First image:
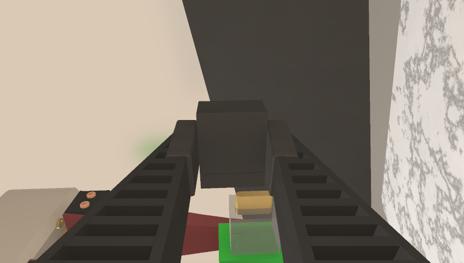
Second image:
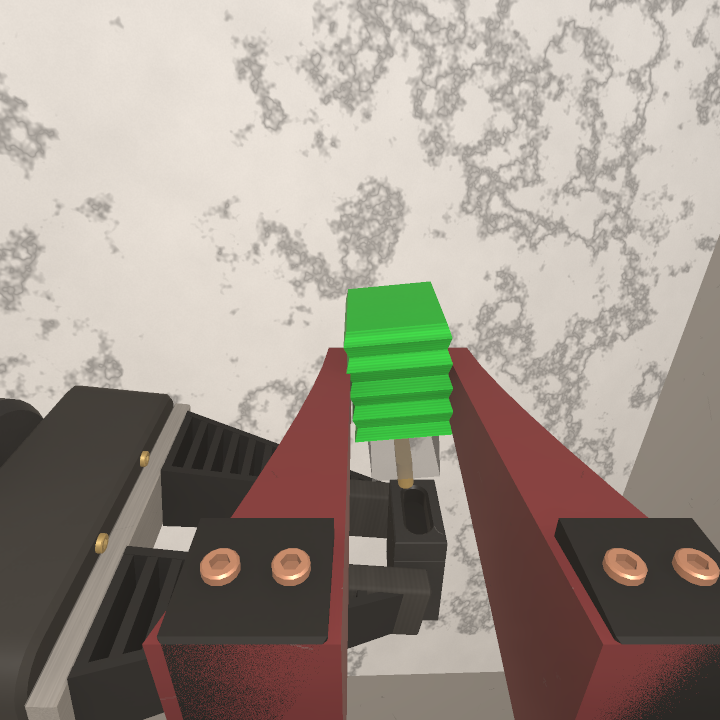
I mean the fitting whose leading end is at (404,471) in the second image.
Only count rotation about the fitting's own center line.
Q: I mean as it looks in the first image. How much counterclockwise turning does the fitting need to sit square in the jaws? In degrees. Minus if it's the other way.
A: 0
